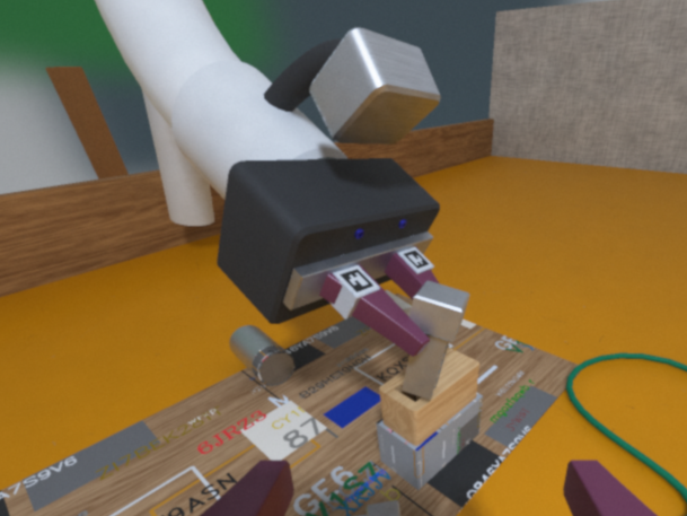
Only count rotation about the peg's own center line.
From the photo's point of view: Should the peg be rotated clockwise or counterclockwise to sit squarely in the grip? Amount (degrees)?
clockwise, 19°

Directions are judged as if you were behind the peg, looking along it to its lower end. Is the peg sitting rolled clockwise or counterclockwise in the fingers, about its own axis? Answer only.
counterclockwise

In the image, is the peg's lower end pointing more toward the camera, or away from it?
away

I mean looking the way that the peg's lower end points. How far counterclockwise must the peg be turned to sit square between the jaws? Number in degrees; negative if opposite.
-19

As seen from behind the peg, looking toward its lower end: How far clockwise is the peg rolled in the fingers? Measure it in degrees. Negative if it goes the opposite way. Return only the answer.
-19
